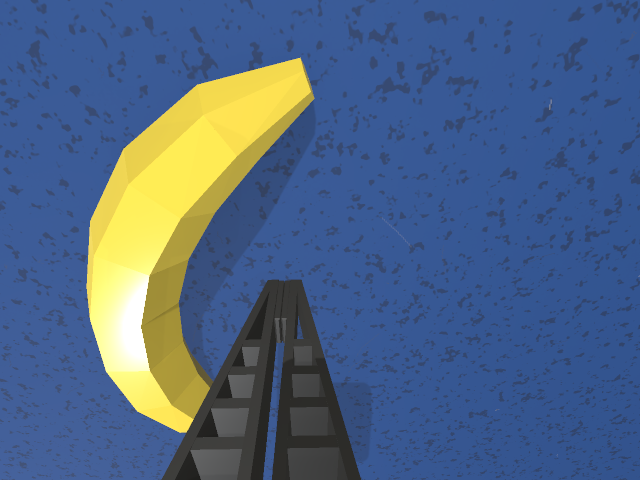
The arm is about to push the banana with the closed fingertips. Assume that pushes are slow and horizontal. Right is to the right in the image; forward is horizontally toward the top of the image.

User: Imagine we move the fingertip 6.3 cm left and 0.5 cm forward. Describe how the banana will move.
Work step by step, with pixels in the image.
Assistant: The push goes from [285, 291] to [92, 281].
In the image, it goes mostly left.
The center of mass is at [165, 298]. Projected to the push's height, it's at [163, 302].
The push's line passes above the center of mass.
Pushing left, above the center of mass, turns it counterclockwise.
Answer: It slides, and turns counterclockwise by about 25° (seen from above).
